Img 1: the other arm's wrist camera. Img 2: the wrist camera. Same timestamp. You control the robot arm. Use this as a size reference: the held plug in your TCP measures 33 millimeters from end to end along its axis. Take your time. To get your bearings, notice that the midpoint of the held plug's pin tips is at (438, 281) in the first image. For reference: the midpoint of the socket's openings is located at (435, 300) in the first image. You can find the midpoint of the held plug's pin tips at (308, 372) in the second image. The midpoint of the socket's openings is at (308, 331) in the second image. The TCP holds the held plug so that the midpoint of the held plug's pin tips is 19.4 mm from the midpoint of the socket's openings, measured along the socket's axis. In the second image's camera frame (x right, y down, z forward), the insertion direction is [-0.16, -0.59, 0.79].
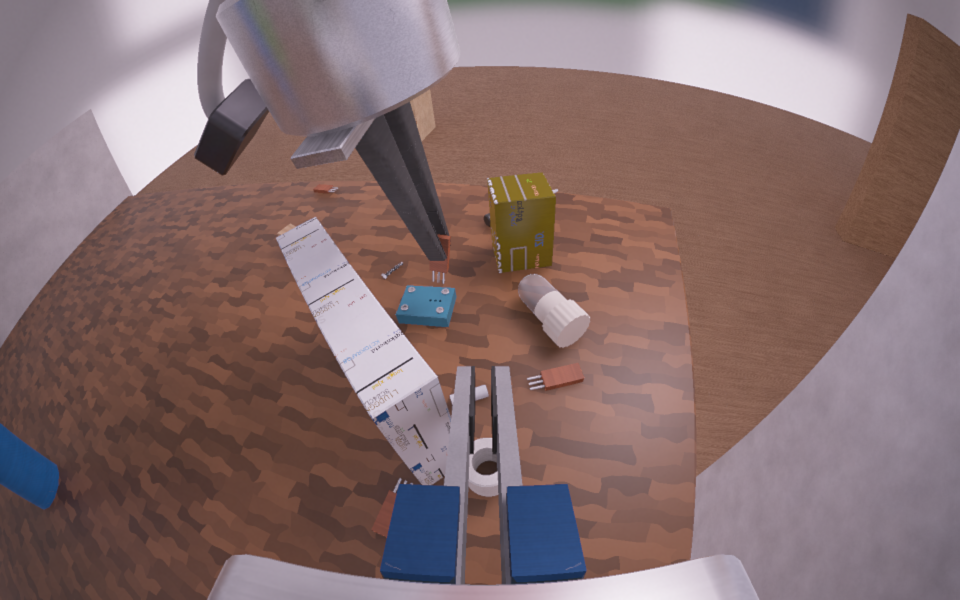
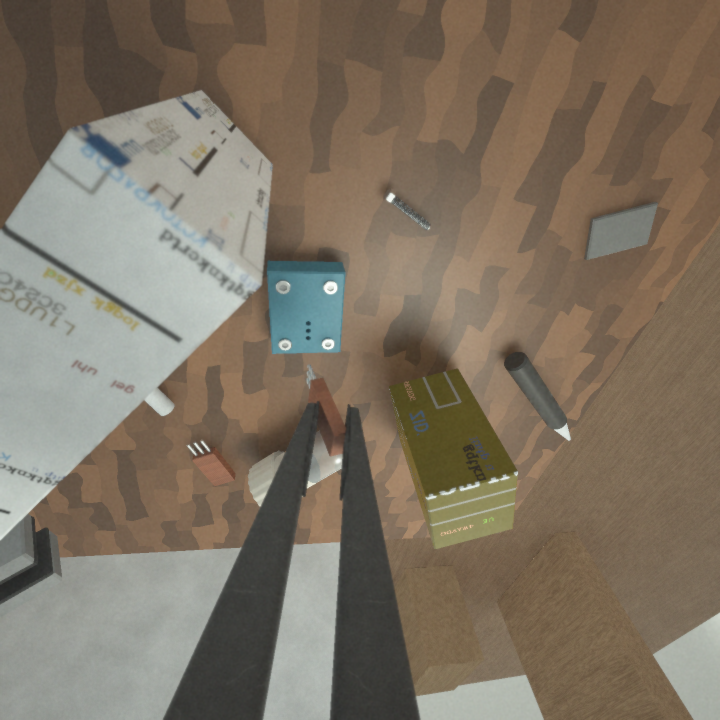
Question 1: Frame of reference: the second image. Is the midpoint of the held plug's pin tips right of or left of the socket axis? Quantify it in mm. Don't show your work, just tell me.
left, 1.5 mm

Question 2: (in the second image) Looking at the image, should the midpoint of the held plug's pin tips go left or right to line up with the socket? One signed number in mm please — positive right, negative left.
1.5

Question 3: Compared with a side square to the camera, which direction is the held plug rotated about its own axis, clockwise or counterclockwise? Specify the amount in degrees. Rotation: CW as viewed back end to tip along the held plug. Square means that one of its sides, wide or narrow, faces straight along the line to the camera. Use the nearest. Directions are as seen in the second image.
clockwise, 20.1°

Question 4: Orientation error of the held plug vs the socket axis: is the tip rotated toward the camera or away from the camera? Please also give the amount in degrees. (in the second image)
toward, 9.3°

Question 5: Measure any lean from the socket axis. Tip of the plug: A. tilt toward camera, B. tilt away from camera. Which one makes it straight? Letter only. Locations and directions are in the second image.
B

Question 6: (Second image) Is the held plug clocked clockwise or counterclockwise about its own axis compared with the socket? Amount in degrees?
clockwise, 3.0°

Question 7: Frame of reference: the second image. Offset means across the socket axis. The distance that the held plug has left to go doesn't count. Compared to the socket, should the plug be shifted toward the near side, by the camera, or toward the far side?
Toward the near side, 5.6 mm.

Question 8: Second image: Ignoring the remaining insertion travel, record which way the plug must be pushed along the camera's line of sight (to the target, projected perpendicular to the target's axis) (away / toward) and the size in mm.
Toward, 5.6 mm

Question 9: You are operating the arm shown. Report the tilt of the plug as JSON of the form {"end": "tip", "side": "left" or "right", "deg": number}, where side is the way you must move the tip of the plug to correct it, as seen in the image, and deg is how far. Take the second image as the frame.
{"end": "tip", "side": "right", "deg": 13.3}

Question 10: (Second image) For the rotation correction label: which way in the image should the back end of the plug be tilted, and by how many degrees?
Left, 13.3°
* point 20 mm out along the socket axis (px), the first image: (430, 279)
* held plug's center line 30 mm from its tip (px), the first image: (440, 240)
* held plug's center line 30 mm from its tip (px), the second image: (335, 437)
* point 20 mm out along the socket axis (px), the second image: (311, 360)
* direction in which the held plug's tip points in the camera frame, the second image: [-0.38, -0.67, 0.63]
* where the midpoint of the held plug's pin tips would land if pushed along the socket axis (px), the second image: (305, 342)
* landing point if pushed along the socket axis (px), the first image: (442, 302)

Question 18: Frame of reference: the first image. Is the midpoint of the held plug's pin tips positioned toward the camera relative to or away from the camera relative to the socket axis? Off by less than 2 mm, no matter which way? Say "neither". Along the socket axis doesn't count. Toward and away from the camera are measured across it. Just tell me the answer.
toward

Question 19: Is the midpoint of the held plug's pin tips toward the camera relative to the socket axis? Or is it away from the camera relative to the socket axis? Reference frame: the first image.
toward
